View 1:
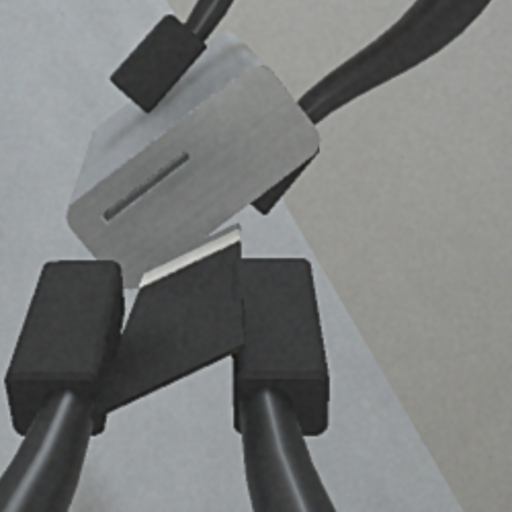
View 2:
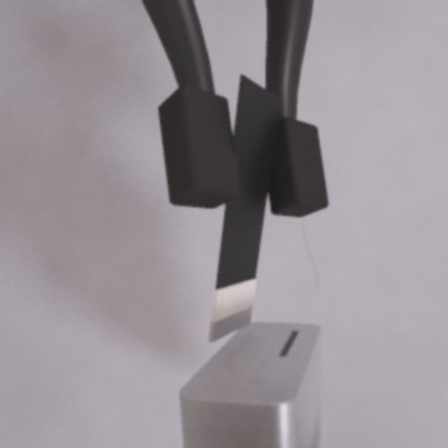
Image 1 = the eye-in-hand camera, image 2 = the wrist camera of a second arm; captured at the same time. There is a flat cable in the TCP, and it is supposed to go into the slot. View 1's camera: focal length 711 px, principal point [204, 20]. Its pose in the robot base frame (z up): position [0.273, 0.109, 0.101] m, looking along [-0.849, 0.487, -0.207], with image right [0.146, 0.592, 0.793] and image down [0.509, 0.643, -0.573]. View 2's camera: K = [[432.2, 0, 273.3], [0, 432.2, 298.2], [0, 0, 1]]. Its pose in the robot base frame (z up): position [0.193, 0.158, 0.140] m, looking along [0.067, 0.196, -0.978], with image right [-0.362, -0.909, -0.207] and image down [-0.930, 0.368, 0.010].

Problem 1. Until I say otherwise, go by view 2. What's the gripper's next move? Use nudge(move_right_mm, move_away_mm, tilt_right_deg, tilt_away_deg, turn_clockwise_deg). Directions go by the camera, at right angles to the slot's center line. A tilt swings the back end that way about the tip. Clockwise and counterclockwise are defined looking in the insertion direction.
nudge(11.5, -2.5, -10, 2, -12)

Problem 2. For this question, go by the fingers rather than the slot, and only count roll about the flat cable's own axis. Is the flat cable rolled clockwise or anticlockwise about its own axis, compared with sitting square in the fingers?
Anticlockwise

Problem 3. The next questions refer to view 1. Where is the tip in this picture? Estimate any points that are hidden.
[193, 246]

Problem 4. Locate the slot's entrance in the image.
[146, 187]

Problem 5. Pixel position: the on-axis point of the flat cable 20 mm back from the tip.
[185, 289]

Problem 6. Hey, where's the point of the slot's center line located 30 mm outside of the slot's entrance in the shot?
[143, 272]

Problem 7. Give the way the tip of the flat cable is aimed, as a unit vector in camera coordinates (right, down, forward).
[0.04, 0.04, 1.00]

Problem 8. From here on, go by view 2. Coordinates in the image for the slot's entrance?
[289, 341]

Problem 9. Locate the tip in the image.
[231, 331]

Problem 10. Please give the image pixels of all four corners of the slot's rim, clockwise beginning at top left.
[292, 329], [299, 329], [285, 356], [277, 355]

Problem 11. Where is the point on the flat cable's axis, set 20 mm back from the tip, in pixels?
[243, 232]

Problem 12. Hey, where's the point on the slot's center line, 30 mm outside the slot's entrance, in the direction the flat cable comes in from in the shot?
[286, 184]

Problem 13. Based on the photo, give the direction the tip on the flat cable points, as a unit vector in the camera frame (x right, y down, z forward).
[-0.15, 0.96, 0.24]

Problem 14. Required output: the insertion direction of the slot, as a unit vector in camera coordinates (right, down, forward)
[0.02, 0.98, 0.22]

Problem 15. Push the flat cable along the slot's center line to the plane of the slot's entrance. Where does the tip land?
[231, 339]

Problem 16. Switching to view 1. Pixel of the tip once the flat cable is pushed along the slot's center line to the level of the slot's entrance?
[193, 242]

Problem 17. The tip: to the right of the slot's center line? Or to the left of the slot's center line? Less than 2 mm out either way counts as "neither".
Right
